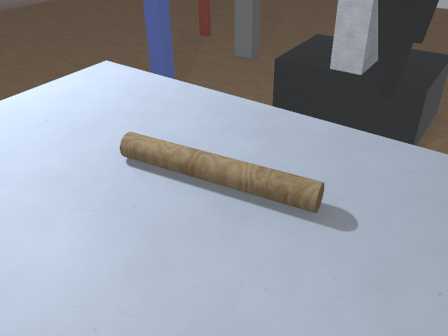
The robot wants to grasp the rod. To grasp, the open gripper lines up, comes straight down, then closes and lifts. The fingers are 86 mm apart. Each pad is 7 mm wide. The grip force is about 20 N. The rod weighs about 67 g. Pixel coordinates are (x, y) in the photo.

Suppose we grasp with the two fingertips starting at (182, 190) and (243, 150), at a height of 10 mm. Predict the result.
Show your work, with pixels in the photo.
Way in: clear.
The fingers overlap it by 16 mm from their tips.
Width at the pads: 28 mm
Once gripped, the pads press on it about 15° from head-on.
Weight: about 67 g
Center of mass: (213, 168), 2 mm horizontally from the middle of where it's gripped
The pads can hold that.
Answer: It's held firmly, and lifts cleanly.
